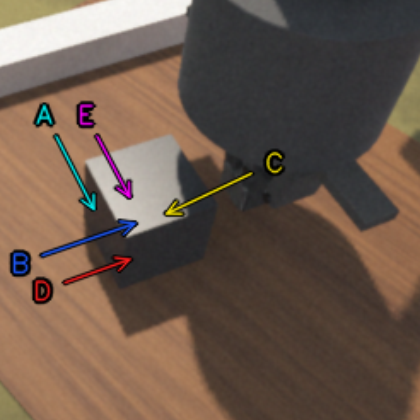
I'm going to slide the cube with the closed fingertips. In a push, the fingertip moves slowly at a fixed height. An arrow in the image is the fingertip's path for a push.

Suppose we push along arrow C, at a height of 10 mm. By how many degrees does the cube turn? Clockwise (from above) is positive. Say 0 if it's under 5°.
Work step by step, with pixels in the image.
The push goes from [251, 173] to [166, 213].
In the image, it goes mostly left.
The center of mass is at [145, 211]. Projected to the push's height, it's at [143, 224].
The push's line passes through the center of mass.
Pushing left, through the center of mass, slides it with almost no turn.
Answer: 0
